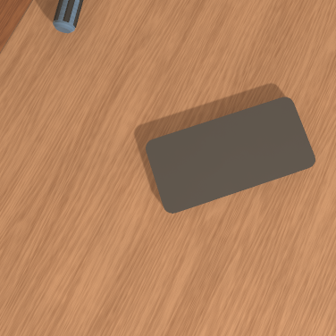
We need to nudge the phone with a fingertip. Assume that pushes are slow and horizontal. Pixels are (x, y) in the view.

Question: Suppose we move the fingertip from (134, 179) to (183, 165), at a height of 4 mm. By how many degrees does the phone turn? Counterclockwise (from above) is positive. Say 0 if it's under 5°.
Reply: 0
